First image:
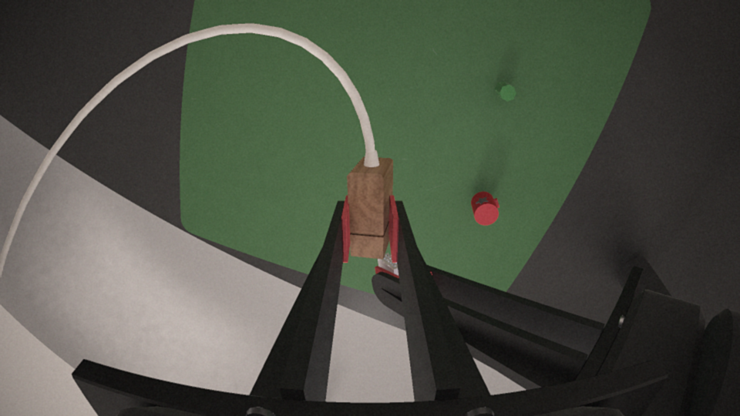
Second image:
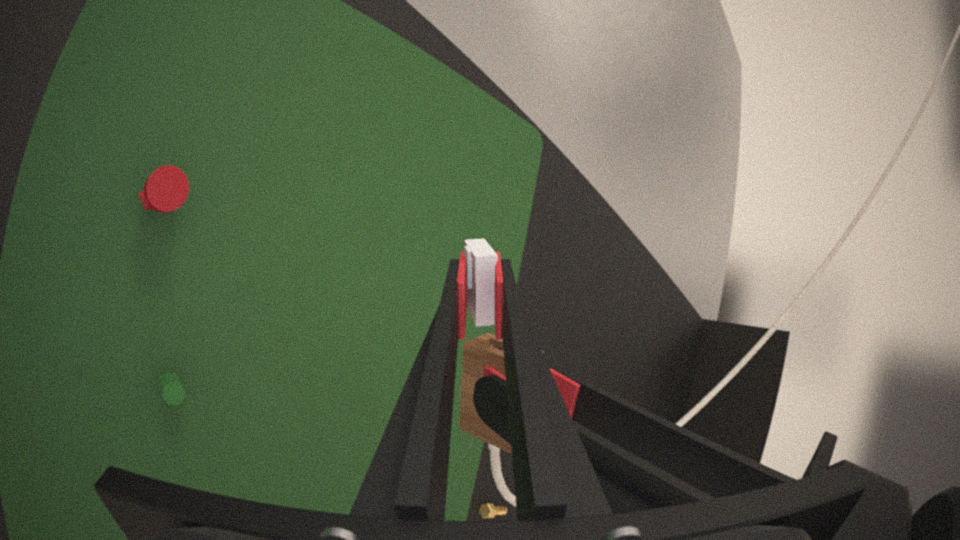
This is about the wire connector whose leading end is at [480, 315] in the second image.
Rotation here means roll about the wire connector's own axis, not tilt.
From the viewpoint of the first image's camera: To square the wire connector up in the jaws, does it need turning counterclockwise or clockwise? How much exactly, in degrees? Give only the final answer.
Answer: 12° counterclockwise
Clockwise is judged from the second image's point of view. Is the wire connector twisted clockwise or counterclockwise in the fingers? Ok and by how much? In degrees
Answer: 12° counterclockwise
